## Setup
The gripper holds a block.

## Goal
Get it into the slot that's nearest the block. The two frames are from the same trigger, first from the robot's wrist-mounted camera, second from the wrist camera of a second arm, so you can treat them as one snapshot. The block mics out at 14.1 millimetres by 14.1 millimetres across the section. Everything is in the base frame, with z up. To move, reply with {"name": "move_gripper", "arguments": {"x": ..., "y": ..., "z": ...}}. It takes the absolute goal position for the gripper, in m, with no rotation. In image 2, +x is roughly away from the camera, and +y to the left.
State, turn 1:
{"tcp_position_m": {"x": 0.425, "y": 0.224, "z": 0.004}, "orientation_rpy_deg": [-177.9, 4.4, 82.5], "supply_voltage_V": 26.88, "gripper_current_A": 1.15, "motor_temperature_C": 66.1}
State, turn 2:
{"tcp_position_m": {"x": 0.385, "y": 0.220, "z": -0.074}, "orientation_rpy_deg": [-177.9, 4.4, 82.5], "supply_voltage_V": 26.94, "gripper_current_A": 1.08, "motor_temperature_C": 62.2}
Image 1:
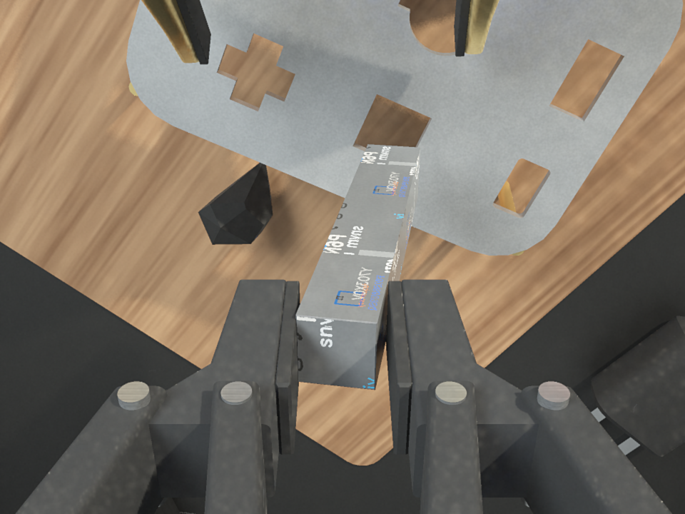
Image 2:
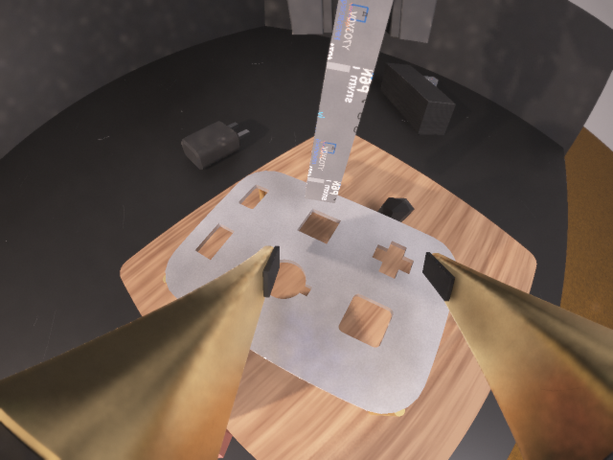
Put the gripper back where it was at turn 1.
{"name": "move_gripper", "arguments": {"x": 0.425, "y": 0.224, "z": 0.004}}

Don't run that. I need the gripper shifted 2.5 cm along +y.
{"name": "move_gripper", "arguments": {"x": 0.385, "y": 0.245, "z": -0.074}}
